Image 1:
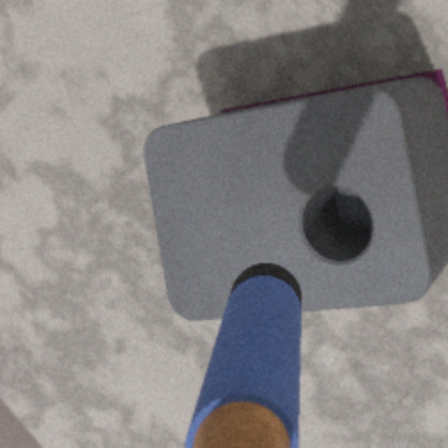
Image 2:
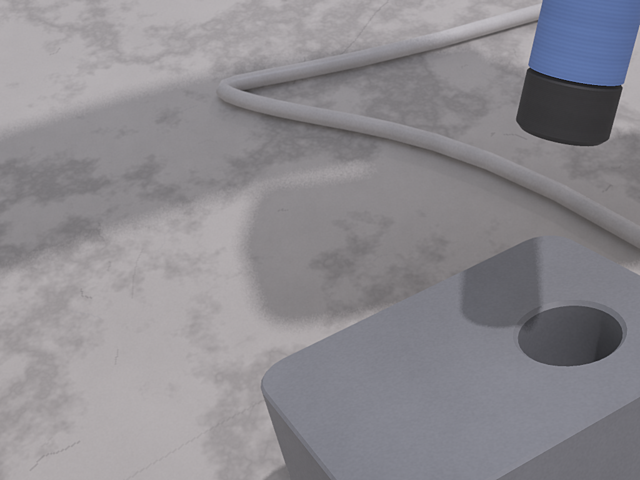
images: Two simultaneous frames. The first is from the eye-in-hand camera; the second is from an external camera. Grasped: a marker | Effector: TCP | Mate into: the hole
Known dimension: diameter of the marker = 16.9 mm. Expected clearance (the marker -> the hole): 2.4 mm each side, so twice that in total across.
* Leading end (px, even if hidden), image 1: [266, 297]
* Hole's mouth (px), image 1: [335, 224]
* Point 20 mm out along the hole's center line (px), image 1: [310, 241]
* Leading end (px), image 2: [560, 133]
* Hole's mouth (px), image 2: [568, 331]
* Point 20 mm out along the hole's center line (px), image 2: [559, 252]
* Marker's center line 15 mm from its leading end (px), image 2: [581, 51]
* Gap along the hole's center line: 49 mm
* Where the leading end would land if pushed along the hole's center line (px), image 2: [583, 346]
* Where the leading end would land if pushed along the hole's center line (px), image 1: [335, 246]
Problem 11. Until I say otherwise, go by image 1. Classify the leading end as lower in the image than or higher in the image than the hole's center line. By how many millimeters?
6 mm lower
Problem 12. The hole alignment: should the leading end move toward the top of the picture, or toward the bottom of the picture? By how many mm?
6 mm up
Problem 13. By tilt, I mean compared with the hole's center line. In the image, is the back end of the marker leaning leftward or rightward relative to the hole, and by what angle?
Rightward, 21°
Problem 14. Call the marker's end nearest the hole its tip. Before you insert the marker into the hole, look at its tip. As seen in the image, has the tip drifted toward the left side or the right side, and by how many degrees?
The left side, 21 degrees
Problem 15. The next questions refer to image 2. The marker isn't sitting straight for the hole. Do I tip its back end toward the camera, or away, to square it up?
Toward
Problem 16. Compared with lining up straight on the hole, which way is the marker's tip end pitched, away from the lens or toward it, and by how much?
Toward the lens, 10°
